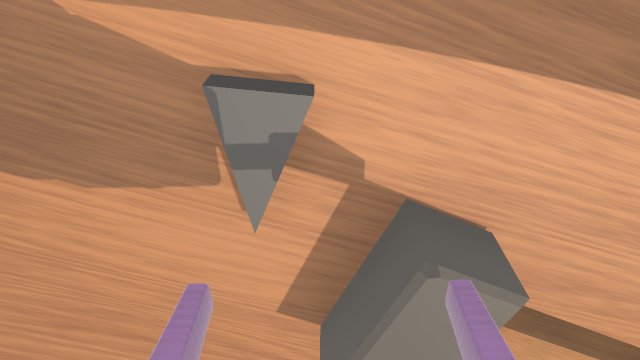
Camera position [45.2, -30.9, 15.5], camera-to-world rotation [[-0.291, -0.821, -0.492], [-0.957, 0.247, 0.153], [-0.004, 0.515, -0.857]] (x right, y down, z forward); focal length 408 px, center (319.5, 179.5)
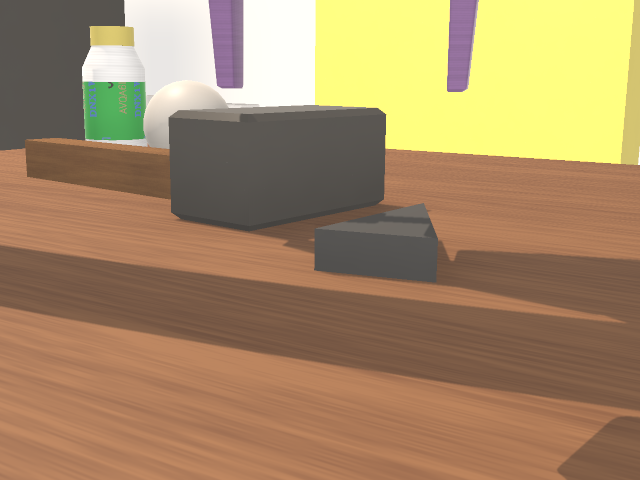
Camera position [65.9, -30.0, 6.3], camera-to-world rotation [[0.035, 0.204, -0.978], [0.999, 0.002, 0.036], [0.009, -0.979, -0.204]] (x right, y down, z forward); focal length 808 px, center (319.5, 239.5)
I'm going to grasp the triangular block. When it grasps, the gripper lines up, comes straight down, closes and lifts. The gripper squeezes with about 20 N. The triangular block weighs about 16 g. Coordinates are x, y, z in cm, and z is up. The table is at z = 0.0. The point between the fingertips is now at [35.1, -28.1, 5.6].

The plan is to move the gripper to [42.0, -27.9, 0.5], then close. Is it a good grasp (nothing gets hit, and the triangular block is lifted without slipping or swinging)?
No.

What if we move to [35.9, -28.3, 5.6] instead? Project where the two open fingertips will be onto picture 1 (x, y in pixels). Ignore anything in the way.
[206, 278] and [448, 274]
